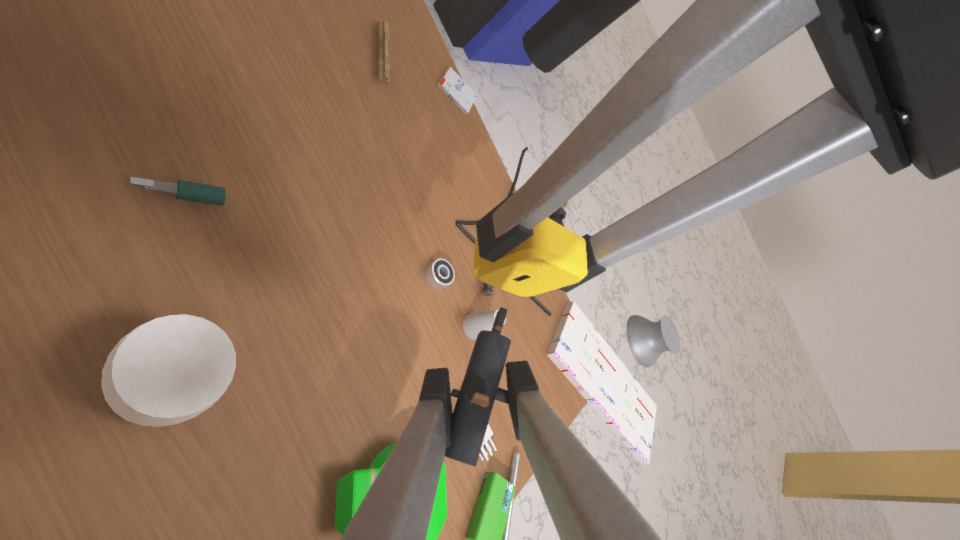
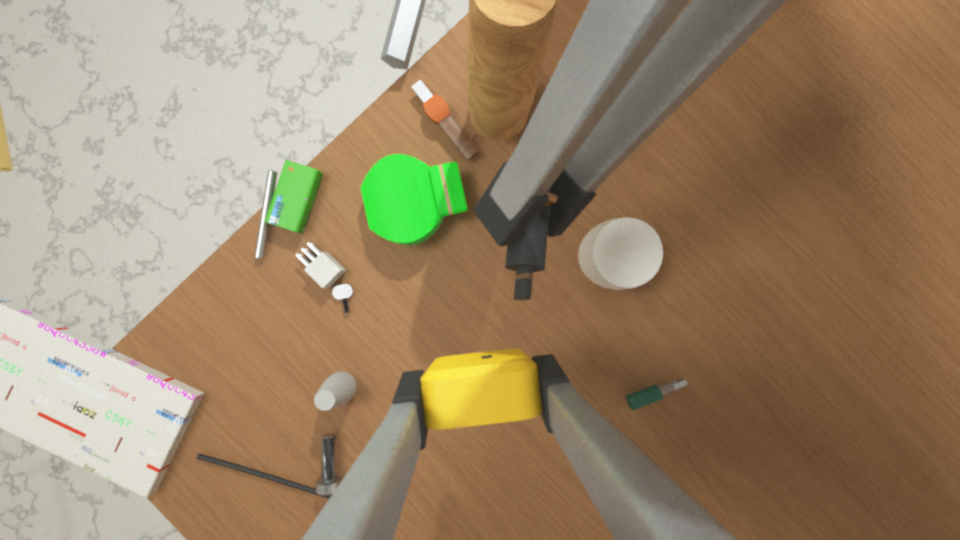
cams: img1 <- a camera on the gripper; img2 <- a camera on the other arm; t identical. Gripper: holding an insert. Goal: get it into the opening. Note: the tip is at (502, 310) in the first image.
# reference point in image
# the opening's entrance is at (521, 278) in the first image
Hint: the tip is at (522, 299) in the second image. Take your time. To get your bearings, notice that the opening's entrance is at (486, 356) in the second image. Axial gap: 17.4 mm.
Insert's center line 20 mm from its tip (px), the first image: (485, 365)
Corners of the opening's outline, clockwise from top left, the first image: (511, 279), (525, 274), (531, 277), (517, 281)
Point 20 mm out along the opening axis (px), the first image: (521, 328)
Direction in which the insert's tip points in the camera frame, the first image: [0.29, -0.86, 0.42]
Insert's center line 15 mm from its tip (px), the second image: (525, 254)
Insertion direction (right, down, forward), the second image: [0.11, 0.99, -0.07]
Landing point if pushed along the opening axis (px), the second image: (528, 353)
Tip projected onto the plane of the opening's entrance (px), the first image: (503, 265)
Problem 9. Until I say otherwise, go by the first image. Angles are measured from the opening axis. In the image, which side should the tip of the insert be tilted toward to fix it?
Left
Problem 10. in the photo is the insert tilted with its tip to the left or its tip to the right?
right
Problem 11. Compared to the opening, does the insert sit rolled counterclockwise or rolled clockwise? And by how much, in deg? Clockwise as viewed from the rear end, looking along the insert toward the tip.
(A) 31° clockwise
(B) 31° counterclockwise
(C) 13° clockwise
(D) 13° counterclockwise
B
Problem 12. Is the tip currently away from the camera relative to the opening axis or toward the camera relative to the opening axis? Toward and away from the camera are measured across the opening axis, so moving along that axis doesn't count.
Toward
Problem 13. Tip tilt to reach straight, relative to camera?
4° toward the camera.
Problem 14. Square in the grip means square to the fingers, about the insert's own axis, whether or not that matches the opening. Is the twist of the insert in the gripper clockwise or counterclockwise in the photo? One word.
clockwise
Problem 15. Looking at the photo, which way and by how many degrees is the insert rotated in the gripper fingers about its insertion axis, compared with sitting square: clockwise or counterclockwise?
clockwise, 12°
